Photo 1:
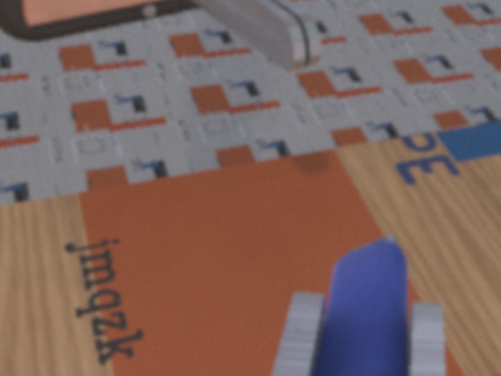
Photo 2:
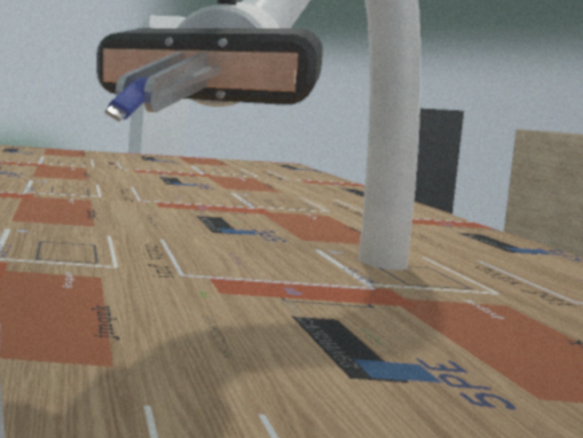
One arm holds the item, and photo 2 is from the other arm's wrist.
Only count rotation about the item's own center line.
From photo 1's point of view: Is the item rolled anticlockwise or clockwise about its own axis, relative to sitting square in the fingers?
anticlockwise
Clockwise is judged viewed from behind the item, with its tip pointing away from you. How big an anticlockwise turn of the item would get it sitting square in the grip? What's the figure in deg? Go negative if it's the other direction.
-29
